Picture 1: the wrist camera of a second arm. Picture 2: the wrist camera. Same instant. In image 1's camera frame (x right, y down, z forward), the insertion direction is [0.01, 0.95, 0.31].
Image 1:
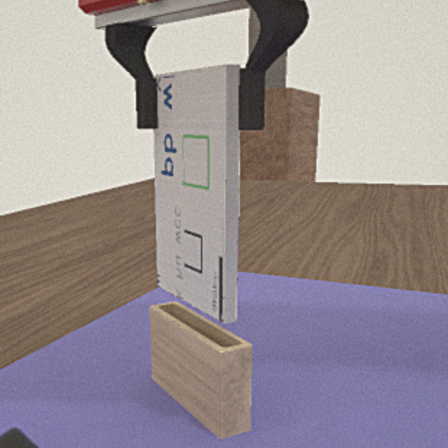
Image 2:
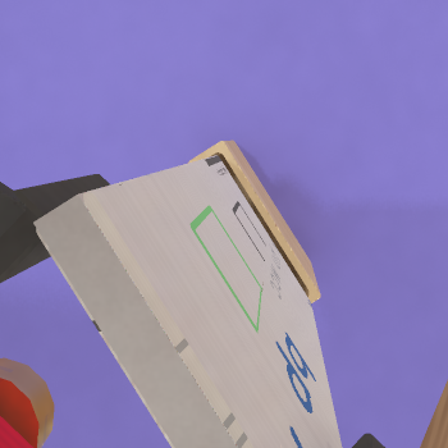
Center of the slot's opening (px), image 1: (196, 323)
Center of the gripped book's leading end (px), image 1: (193, 302)
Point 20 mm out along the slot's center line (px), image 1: (195, 282)
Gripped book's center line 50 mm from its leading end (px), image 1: (193, 193)
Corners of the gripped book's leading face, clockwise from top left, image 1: (159, 287), (169, 285), (235, 321), (223, 323)
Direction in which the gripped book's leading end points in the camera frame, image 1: [0.01, 0.95, 0.31]
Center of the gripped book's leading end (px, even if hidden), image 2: (255, 234)
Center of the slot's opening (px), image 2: (254, 229)
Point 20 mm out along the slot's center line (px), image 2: (251, 243)
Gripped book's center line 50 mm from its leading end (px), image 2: (245, 286)
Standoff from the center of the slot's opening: 10.3 mm
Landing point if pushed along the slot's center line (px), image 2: (257, 228)
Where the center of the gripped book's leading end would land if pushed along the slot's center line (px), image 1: (193, 323)

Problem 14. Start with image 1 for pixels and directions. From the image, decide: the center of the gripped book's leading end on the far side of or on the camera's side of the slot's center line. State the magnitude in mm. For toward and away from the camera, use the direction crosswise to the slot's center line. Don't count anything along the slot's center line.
Camera's side, 0.6 mm

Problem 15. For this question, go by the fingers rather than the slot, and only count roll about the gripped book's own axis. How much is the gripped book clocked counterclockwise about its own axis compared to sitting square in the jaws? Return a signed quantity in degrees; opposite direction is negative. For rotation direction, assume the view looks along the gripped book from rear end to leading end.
-14

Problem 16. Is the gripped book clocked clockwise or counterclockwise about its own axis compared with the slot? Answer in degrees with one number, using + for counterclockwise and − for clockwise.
0

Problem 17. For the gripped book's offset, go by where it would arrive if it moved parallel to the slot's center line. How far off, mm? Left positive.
1.0 mm

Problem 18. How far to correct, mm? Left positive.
-1.0 mm
